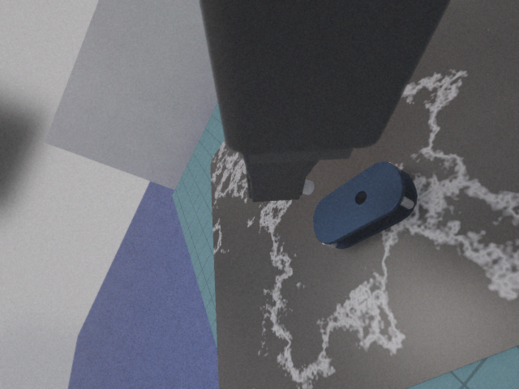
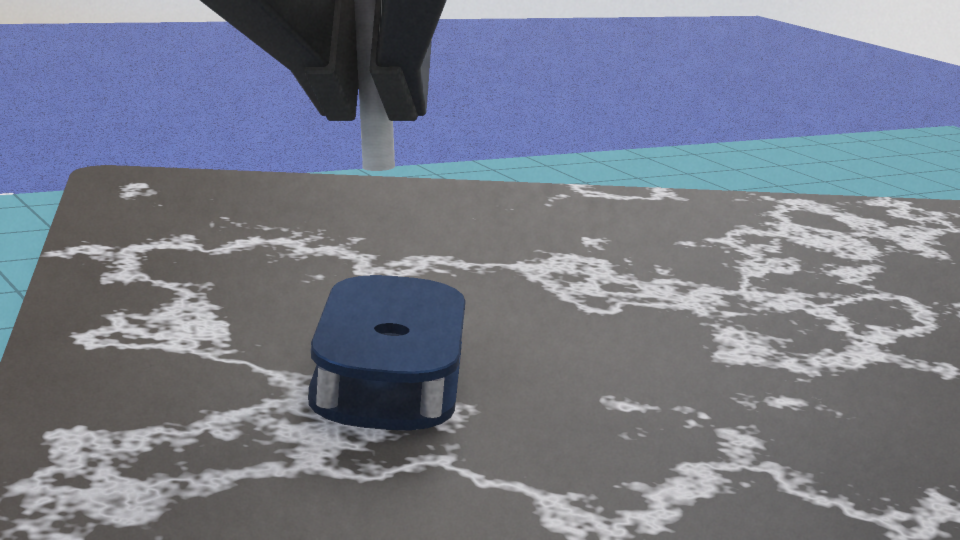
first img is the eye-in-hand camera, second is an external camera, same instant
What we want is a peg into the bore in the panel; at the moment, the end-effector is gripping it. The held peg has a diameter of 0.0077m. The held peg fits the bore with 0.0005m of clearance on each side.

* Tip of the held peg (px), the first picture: (309, 187)
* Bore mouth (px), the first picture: (360, 197)
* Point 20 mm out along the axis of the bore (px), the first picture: (338, 186)
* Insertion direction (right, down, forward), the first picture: [0.81, 0.34, 0.49]
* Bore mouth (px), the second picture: (391, 329)
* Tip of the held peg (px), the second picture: (378, 167)
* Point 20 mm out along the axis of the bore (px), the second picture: (397, 251)
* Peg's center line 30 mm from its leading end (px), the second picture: (372, 41)
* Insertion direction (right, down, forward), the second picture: [-0.09, 0.95, 0.31]
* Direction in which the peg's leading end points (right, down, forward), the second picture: [0.03, 0.95, 0.31]
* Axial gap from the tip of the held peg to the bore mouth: 39 mm
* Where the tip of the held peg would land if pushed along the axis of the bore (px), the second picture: (368, 319)
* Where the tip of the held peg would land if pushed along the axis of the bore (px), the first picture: (356, 210)

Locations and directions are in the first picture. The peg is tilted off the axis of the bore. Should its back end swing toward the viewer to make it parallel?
No

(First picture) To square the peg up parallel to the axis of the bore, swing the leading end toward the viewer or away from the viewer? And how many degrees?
Toward, 5 degrees

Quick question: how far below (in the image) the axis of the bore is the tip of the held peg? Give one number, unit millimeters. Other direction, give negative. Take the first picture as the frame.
8

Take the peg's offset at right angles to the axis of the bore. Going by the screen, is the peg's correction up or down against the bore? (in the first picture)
The correction is up on the screen.
